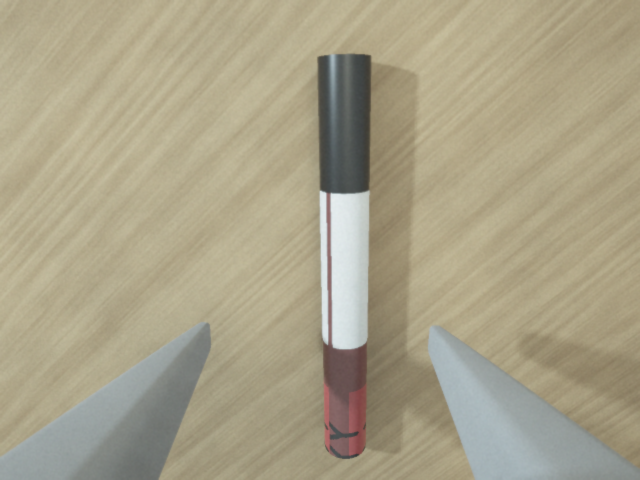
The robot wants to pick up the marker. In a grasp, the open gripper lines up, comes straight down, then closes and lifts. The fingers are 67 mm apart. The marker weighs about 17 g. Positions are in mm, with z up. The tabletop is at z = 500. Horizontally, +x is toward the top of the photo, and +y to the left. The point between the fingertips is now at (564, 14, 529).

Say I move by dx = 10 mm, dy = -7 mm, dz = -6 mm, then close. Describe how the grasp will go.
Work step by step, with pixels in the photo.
Open fingertips: (236, 295) and (450, 298)
Their height above the table: 22 mm
Way in: clear.
Between the pads: nothing. They close 6 mm short of it.
Answer: The fingers miss it, and close on air.
